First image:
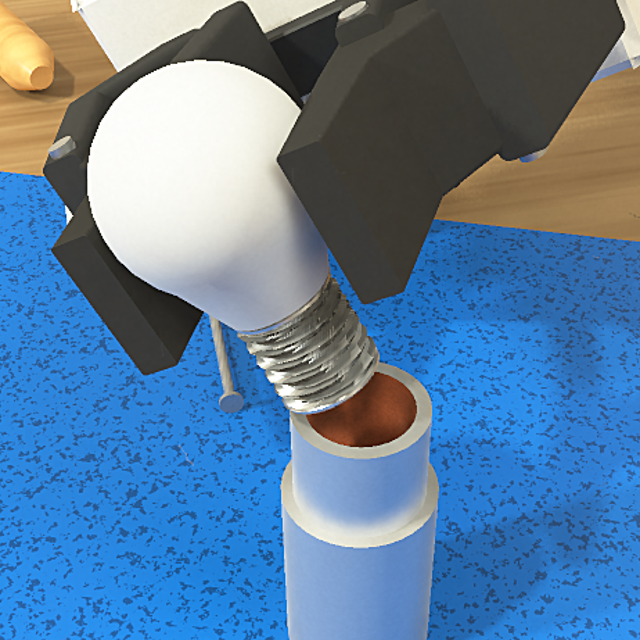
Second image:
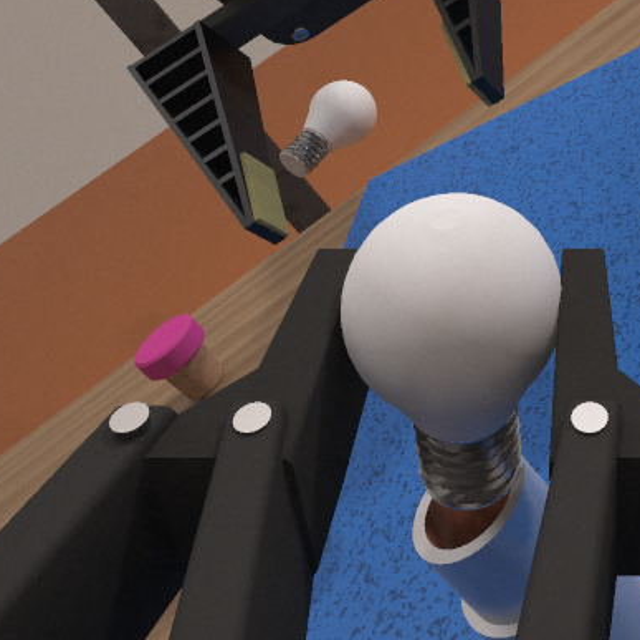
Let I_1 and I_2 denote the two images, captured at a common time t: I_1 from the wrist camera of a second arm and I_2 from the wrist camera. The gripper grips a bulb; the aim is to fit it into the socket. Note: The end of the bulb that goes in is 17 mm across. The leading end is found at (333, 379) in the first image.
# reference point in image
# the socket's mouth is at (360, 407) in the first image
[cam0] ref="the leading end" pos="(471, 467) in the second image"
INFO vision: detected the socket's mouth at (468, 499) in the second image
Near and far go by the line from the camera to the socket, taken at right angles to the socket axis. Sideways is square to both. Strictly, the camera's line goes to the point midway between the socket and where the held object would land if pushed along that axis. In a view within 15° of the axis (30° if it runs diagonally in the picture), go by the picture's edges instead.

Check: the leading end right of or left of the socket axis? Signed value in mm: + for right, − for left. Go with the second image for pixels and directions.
3.7
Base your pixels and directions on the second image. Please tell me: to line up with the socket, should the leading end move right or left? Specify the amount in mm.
3.7 mm left
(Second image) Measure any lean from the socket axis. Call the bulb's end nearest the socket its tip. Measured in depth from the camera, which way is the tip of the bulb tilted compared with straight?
Away from the camera
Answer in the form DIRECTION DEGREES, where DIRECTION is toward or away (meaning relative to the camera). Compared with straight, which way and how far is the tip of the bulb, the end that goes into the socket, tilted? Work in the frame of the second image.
away 21
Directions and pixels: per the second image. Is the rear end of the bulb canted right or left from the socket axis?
right
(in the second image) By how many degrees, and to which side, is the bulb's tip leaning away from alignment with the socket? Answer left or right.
21 degrees, left
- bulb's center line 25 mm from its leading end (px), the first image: (250, 249)
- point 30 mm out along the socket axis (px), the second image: (364, 385)
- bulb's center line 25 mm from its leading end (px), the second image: (460, 360)
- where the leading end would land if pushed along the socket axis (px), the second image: (489, 488)
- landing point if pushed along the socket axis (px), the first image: (333, 406)
